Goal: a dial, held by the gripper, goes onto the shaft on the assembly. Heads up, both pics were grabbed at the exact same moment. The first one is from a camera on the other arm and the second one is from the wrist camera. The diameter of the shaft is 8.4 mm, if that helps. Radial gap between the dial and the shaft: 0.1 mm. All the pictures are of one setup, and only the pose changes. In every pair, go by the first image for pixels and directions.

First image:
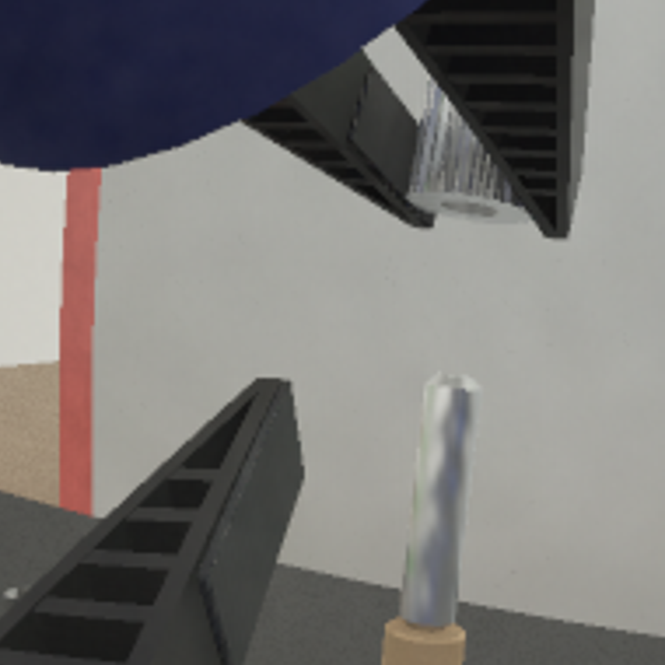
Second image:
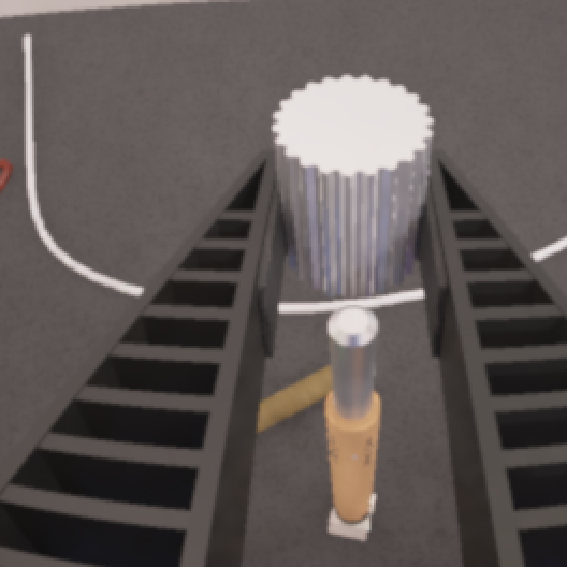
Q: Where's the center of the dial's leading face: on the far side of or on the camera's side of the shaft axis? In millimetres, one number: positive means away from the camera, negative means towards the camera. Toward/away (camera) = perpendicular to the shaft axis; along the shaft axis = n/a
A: -2
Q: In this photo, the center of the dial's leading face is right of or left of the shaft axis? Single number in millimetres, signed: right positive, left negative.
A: -1
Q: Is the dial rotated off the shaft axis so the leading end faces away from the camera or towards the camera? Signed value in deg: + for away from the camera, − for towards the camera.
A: -4
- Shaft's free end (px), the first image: [455, 375]
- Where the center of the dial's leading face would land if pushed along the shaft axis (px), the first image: [449, 375]
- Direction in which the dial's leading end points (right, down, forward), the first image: [-0.15, 0.99, -0.09]
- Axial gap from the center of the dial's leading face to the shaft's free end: 24 mm

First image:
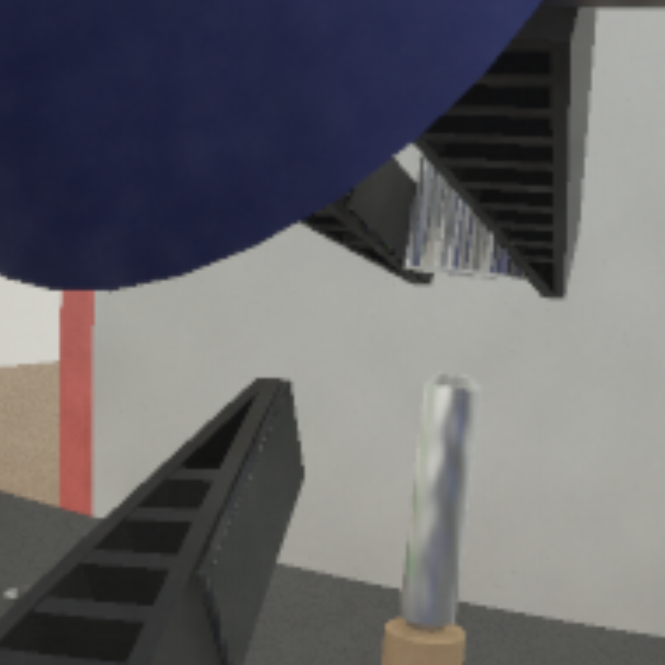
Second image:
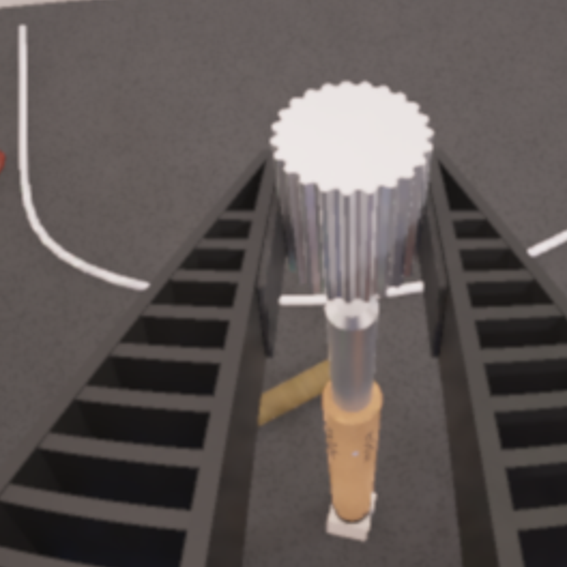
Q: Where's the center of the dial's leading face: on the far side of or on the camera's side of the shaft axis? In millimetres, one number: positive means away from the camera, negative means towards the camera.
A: 0
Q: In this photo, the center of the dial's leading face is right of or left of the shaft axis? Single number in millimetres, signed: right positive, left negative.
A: 0
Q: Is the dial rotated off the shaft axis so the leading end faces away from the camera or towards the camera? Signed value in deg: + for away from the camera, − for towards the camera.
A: 0
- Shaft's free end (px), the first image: [455, 375]
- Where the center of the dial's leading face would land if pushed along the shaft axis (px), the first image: [455, 375]
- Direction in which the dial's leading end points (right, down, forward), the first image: [-0.12, 0.99, -0.01]
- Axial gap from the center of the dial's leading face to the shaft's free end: 15 mm

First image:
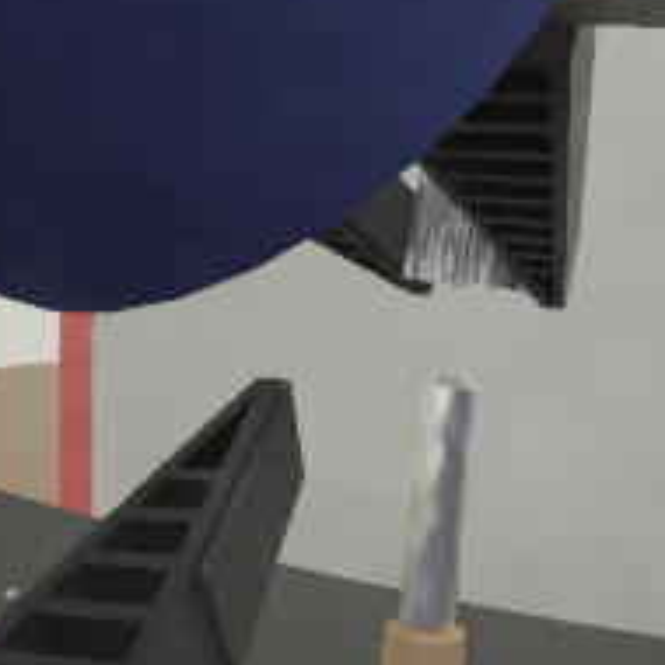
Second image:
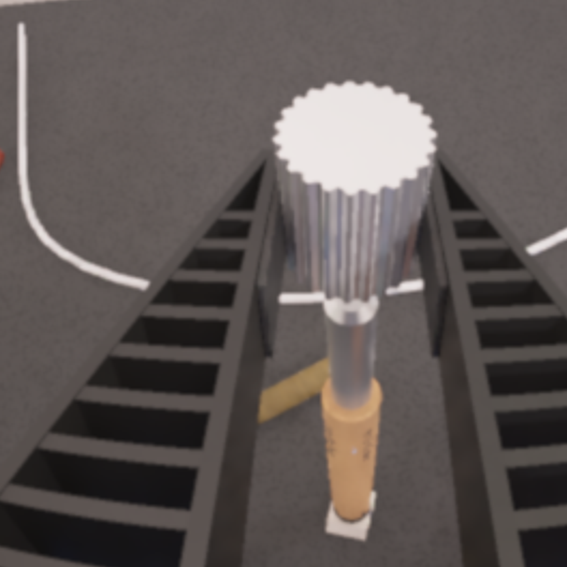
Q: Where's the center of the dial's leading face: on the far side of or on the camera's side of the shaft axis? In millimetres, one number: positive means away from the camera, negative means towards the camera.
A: 0
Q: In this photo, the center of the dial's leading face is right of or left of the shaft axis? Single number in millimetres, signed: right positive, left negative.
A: 0
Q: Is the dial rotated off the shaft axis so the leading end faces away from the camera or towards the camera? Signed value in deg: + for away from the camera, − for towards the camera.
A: 1
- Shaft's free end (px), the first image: [455, 375]
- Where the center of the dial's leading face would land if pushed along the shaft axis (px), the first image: [455, 375]
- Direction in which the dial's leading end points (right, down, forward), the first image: [-0.15, 0.99, -0.01]
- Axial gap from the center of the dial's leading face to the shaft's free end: 13 mm

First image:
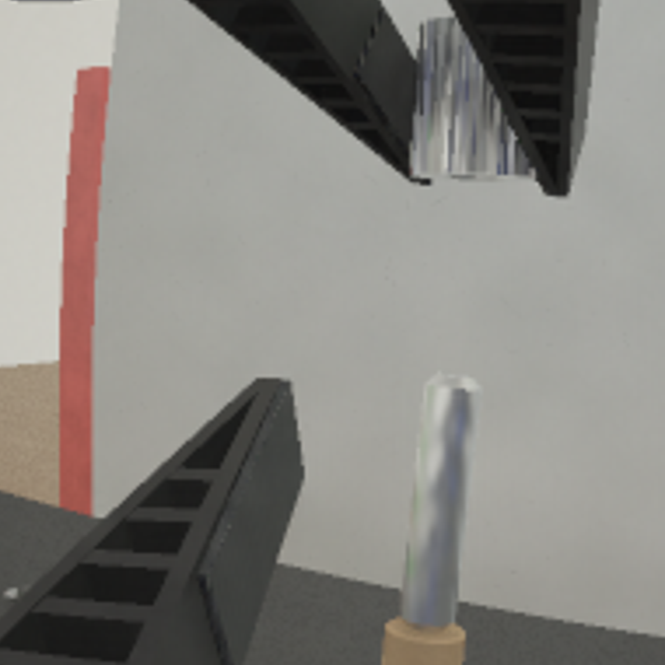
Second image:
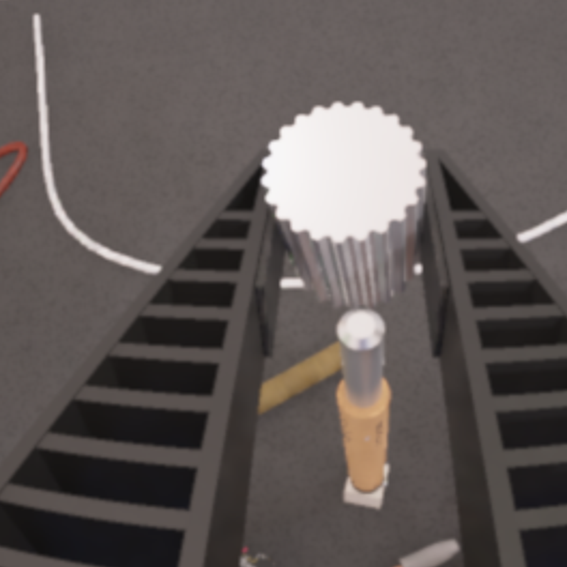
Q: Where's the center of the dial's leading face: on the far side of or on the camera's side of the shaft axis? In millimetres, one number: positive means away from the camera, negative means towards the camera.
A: -1
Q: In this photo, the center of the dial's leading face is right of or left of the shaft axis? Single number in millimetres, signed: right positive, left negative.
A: -1
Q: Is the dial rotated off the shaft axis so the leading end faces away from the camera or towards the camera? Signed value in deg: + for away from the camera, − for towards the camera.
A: 5
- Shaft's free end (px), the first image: [455, 375]
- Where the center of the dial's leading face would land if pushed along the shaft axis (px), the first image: [449, 375]
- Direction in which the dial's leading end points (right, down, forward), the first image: [-0.04, 1.00, 0.09]
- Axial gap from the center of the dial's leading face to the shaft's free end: 29 mm
